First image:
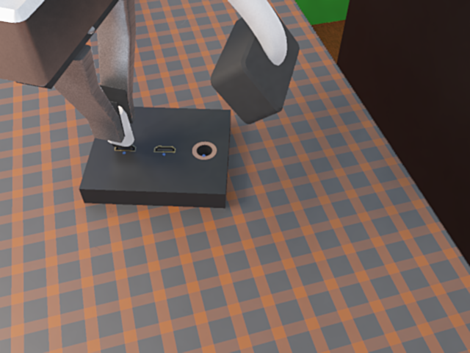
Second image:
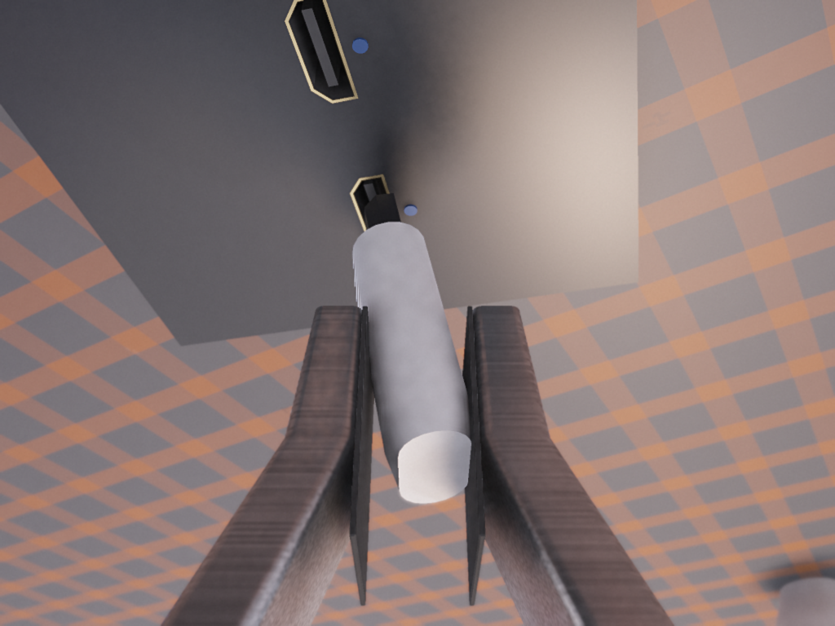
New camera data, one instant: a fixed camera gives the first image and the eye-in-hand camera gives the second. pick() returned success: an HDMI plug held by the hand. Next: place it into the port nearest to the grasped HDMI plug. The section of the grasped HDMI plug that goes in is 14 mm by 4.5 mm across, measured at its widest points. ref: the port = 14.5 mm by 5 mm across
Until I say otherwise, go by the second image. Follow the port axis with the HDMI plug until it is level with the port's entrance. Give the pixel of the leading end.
(380, 220)

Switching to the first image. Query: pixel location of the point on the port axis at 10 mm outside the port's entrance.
(123, 138)

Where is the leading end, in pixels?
(123, 146)

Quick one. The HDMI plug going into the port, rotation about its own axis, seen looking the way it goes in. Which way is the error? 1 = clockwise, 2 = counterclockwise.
1

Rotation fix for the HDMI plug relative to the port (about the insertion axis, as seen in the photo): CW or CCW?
CCW

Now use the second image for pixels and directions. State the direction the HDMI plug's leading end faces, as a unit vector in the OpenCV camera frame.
[-0.18, -0.73, 0.66]

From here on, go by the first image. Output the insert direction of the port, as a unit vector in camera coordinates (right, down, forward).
[-0.01, 0.64, 0.77]

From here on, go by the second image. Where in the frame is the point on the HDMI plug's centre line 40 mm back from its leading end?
(429, 445)

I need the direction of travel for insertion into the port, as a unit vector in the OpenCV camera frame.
[0.00, -0.77, 0.64]

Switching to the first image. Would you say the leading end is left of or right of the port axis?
Left

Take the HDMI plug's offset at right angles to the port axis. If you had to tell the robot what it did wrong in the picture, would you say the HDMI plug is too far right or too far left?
I'd say it's too far left.

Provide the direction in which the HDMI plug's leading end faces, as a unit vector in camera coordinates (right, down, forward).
[-0.01, 0.49, 0.87]

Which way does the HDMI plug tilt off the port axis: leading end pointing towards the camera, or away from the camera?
Away

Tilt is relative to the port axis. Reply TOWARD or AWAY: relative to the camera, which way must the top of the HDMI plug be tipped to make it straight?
AWAY

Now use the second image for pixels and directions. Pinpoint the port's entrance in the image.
(377, 214)

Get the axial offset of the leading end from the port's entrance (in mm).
2 mm

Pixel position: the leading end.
(380, 229)

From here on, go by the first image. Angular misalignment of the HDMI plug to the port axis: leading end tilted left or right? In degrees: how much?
Right, 3°

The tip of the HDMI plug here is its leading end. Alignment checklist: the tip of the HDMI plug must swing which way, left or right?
left

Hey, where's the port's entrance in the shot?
(125, 147)

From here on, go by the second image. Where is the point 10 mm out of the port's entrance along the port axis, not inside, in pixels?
(375, 261)

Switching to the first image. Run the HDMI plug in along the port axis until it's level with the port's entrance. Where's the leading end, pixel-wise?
(123, 147)

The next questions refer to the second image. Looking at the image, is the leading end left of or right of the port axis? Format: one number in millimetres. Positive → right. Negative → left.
1
